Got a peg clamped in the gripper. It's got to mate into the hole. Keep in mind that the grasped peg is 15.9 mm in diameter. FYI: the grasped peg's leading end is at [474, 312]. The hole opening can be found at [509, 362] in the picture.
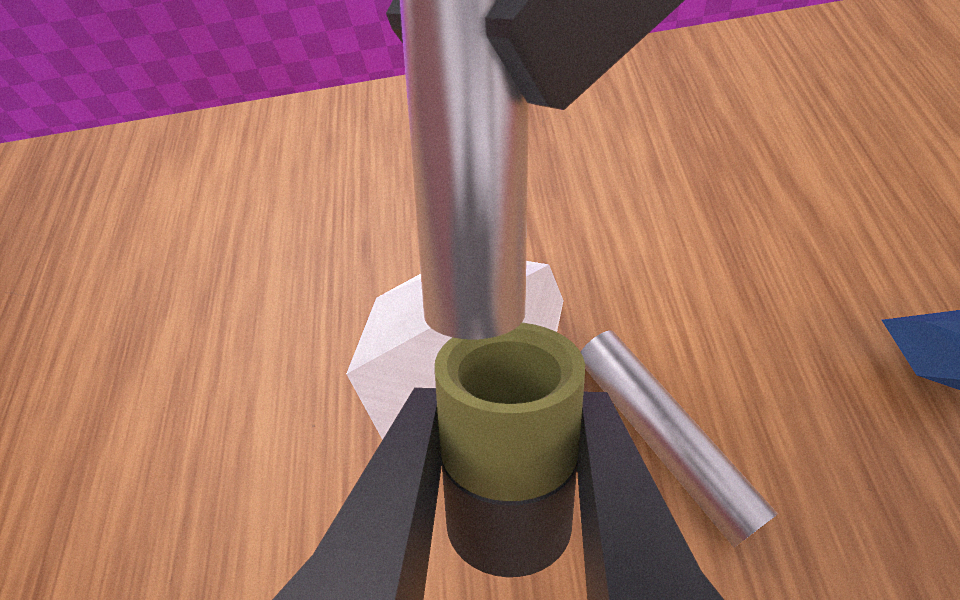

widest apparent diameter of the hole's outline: 104 px
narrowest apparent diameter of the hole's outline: 62 px
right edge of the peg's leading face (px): [525, 311]
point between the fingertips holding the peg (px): [465, 65]
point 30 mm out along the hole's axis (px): [510, 184]
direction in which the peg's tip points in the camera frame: [0.02, 0.88, 0.47]
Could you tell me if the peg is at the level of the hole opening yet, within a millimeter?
no
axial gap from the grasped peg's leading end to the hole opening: 8.4 mm
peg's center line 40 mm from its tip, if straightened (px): [465, 36]
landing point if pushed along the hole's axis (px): [476, 355]
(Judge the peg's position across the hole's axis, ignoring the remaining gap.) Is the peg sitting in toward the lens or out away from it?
out
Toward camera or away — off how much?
1.9 mm away from the camera.
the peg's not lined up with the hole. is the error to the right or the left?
to the left
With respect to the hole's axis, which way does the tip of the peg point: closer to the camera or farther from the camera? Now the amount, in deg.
closer, 3°
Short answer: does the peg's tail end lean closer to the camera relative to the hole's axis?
no
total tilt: 3°
